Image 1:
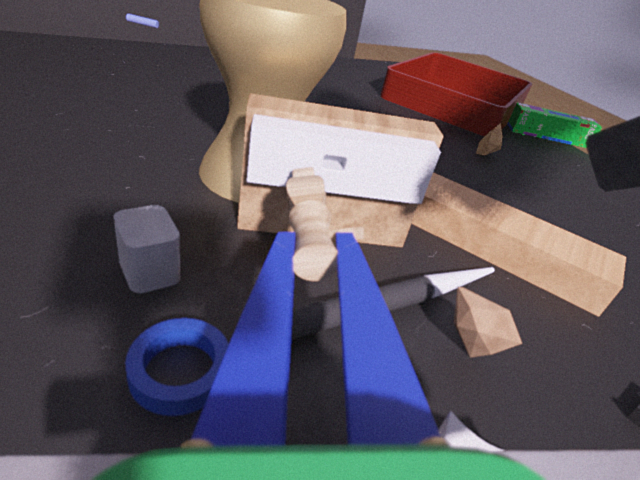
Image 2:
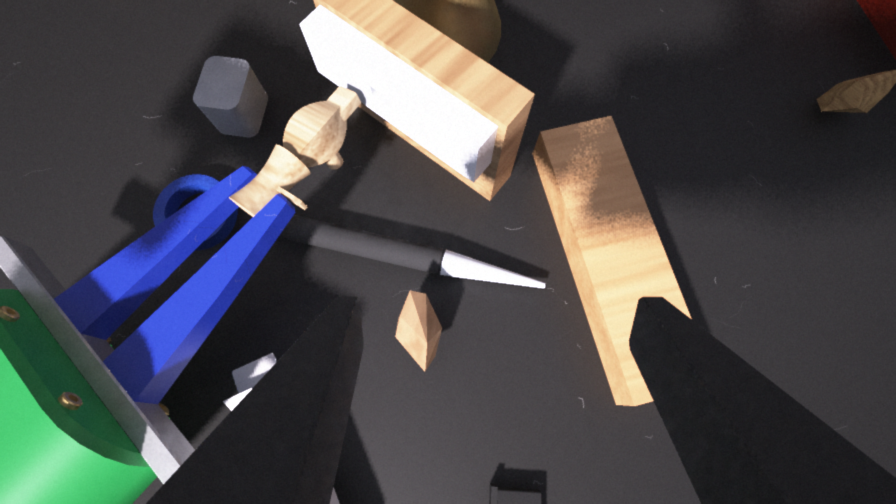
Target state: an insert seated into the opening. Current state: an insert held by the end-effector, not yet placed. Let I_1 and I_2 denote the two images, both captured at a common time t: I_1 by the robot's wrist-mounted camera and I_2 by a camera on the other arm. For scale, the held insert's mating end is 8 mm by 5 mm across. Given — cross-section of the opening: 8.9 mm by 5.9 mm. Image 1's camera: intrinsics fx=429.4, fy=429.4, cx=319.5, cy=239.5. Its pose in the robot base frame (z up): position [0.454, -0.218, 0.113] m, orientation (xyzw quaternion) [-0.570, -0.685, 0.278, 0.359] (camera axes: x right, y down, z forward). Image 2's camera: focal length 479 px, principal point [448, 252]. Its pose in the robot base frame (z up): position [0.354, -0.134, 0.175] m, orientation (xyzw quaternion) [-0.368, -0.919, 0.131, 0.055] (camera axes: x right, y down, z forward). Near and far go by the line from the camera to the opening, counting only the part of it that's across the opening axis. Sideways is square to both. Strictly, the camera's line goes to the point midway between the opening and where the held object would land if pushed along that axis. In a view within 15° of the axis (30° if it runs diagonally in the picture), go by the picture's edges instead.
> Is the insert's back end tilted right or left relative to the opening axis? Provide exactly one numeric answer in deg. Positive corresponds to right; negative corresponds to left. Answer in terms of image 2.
3
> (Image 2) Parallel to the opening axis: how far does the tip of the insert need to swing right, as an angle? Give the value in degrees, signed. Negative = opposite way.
3
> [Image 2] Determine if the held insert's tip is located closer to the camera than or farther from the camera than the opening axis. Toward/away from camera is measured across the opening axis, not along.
Farther
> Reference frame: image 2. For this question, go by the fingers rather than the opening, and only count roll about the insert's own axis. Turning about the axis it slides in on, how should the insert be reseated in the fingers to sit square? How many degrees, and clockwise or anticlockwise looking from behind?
5 degrees clockwise
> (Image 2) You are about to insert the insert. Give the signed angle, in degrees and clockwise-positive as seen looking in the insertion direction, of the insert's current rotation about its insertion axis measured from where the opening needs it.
-15°
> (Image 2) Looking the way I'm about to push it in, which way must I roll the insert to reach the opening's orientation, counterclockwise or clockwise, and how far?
Clockwise, 15°.
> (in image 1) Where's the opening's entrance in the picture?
[334, 163]
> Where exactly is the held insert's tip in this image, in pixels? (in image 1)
[303, 173]
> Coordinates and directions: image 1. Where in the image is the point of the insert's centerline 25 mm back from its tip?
[309, 210]
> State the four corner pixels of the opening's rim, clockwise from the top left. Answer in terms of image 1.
[324, 154], [347, 157], [344, 171], [321, 168]
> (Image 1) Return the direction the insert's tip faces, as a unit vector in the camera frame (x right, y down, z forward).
[-0.10, -0.61, 0.79]
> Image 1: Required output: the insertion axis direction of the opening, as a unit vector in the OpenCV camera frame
[-0.05, -0.60, 0.80]
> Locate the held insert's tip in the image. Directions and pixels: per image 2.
[350, 94]
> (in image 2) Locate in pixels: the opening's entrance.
[380, 98]
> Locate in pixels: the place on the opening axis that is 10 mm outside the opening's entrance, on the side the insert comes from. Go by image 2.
[360, 119]
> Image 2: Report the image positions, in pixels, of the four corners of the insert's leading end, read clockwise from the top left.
[339, 84], [356, 92], [362, 103], [345, 95]
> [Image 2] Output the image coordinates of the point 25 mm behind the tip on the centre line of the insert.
[302, 149]
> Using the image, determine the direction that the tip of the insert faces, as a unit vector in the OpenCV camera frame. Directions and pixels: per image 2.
[0.58, -0.79, 0.23]
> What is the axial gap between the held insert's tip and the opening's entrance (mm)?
3.2
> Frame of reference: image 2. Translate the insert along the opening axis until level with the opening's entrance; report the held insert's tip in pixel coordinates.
[357, 87]
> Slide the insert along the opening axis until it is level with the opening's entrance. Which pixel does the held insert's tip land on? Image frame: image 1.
[303, 169]
